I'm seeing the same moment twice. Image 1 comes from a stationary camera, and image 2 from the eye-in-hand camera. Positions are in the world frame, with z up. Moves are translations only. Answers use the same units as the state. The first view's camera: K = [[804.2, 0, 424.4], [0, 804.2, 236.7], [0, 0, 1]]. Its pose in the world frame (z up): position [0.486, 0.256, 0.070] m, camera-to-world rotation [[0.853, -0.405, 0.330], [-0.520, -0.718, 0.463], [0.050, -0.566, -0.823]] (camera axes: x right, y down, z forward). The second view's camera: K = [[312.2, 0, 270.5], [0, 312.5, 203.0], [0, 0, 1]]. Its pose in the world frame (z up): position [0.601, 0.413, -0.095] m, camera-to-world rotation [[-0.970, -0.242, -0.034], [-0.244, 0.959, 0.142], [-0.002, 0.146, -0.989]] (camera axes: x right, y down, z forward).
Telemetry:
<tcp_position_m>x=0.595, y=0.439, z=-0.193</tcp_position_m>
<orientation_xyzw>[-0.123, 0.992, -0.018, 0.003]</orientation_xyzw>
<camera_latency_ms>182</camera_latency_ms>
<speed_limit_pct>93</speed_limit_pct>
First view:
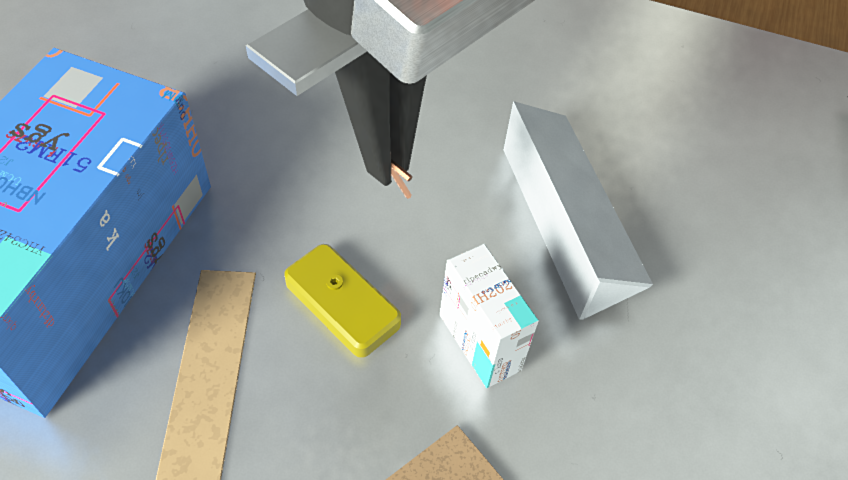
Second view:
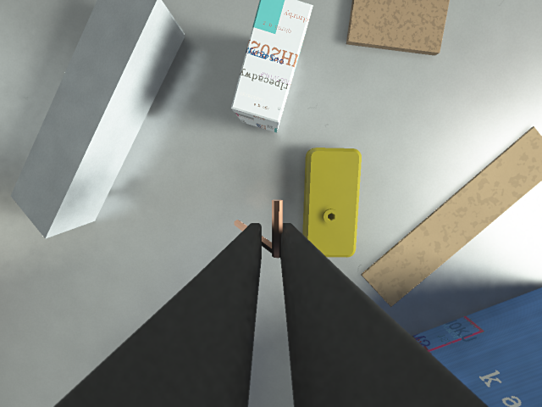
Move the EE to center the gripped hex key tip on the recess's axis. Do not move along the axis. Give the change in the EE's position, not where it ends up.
x=-0.044, y=-0.008, z=0.000
